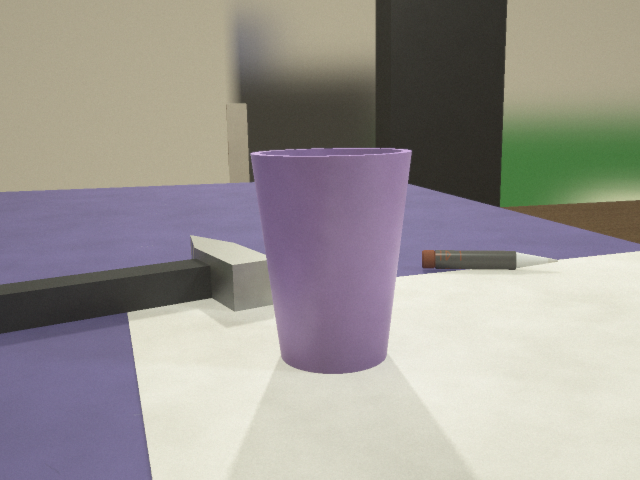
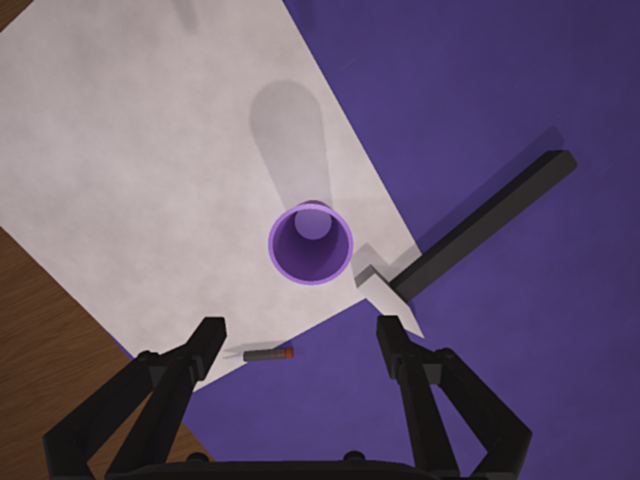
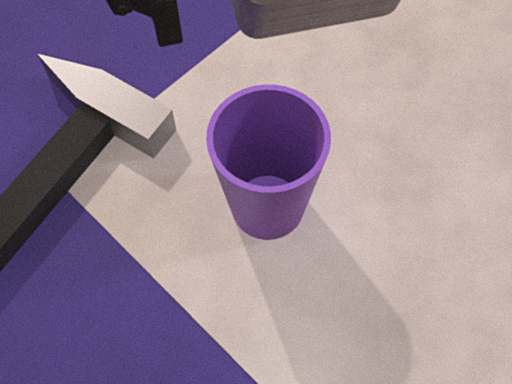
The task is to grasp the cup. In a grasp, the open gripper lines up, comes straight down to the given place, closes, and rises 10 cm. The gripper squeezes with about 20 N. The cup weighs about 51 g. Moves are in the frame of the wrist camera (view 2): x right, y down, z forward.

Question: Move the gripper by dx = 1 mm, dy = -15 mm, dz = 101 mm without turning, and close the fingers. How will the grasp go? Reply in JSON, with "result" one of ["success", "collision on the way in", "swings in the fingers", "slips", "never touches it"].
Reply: {"result": "slips"}
